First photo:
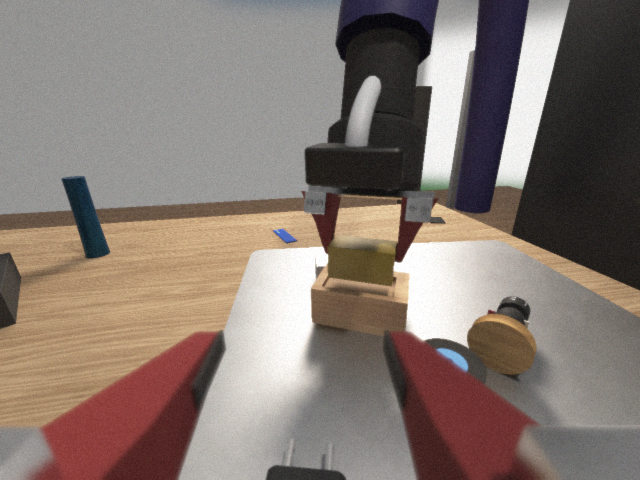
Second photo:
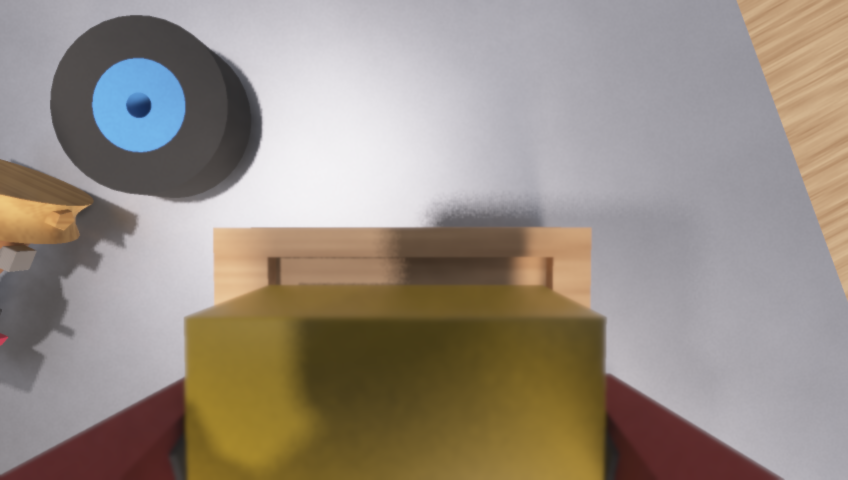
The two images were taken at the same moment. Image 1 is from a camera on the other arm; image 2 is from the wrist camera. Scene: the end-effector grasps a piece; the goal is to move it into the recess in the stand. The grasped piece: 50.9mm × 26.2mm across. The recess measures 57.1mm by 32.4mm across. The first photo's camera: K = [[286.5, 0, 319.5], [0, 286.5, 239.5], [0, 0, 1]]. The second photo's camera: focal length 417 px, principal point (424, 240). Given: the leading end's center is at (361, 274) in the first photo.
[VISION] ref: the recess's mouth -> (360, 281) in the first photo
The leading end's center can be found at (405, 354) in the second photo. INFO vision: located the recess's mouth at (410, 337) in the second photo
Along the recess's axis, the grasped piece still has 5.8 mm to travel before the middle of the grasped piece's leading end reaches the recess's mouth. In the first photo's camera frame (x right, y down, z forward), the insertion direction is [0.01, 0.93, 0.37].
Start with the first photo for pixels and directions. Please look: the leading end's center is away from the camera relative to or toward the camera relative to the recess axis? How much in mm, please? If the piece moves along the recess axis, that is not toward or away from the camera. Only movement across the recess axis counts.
1.5 mm away
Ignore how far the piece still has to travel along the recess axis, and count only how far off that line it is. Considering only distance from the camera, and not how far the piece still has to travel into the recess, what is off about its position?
It is too far from the camera
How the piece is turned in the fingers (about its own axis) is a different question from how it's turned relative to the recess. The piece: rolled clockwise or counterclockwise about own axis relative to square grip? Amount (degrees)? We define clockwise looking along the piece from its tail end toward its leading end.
0 degrees
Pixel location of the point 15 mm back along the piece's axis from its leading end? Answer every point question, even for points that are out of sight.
(362, 258)
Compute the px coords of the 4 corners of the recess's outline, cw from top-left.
(332, 268), (396, 277), (393, 297), (321, 286)
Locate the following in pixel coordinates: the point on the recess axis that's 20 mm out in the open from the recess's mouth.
(361, 259)
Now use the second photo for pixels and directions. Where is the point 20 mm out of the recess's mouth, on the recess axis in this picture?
(406, 372)
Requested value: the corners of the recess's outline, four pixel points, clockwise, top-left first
(267, 257), (553, 257), (551, 416), (269, 416)
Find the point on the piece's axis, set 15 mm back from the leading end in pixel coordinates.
(400, 385)
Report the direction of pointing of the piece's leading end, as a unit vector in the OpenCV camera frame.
[0.00, -0.03, 1.00]
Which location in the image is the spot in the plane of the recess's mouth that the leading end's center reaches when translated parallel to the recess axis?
(406, 345)
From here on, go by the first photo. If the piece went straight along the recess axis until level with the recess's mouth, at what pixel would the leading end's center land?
(361, 280)
